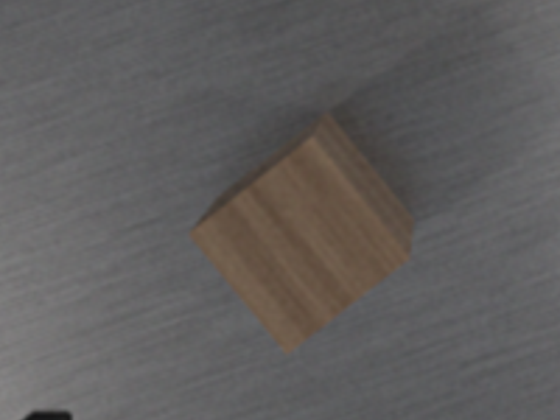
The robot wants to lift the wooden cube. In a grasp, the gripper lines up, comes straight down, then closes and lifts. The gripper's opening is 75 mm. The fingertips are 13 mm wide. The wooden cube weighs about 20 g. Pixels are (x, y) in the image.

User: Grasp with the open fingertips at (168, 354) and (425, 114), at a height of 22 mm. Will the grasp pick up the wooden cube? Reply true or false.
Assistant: true
